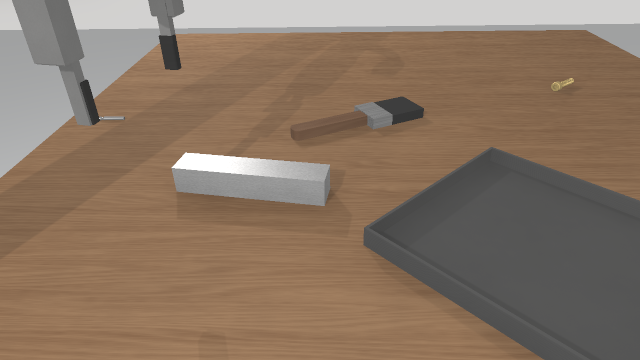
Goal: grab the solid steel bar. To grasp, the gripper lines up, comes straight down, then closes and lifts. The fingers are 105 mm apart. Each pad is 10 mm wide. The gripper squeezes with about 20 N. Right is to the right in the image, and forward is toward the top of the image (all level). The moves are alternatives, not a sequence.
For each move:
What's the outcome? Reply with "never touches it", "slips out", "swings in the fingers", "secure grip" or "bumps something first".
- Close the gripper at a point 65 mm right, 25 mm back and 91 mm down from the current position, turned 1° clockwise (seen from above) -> bumps something first
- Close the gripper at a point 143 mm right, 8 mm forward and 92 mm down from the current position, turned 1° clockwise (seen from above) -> swings in the fingers
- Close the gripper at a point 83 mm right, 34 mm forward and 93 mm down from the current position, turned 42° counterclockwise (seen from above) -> swings in the fingers
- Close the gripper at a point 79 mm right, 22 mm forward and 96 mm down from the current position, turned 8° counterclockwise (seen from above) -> secure grip
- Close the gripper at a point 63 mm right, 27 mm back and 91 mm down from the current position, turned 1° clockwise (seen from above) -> bumps something first
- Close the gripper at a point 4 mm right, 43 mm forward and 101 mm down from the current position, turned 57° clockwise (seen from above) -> slips out
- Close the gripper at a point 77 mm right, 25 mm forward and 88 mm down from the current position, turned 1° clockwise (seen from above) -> secure grip
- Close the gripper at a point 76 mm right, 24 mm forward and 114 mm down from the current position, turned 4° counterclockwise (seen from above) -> bumps something first
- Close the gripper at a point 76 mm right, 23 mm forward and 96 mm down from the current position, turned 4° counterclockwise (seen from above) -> secure grip
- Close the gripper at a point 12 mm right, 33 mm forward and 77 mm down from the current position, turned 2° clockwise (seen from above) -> never touches it
